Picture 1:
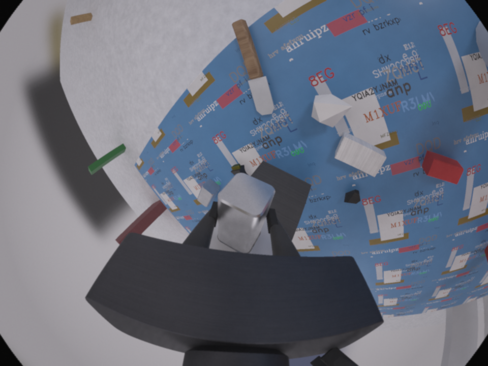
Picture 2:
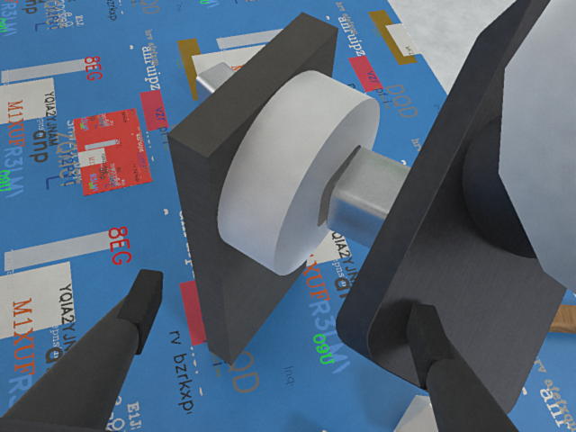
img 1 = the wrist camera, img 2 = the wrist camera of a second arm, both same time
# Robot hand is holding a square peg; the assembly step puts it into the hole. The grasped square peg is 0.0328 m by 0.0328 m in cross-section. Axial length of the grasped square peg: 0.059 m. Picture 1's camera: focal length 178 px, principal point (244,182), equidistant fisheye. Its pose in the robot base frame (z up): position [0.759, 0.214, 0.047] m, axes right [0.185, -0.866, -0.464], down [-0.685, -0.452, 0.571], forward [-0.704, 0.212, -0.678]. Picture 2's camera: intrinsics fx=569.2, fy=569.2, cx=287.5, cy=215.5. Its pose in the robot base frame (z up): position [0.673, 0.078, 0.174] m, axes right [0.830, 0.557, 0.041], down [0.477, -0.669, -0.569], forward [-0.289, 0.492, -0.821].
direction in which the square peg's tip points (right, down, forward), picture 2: [-0.87, -0.42, 0.27]
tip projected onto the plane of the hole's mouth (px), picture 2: (339,185)
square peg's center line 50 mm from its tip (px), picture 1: (246,200)
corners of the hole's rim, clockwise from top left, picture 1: (233,213), (263,229), (247,257), (214,238)
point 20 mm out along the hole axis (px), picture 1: (243,223)
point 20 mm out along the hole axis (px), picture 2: (376,206)
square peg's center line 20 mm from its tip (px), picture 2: (381,204)
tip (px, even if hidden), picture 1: (239,233)
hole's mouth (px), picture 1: (239,234)
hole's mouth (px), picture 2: (338,186)
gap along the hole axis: 0.0018 m
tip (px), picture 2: (342,187)
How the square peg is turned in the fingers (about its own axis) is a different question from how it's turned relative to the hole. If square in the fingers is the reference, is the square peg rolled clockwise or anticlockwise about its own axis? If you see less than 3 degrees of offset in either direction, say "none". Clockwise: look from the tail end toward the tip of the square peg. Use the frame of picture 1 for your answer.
clockwise
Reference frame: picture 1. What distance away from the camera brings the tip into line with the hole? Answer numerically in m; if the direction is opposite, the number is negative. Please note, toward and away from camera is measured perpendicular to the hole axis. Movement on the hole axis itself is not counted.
+0.0007
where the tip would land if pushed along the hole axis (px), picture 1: (239,234)
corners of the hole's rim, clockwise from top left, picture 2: (362,138), (352,185), (316,232), (322,187)
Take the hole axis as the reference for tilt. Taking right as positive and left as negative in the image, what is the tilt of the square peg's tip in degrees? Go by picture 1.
4°
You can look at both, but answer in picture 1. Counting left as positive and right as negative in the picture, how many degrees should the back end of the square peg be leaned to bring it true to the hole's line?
-4°
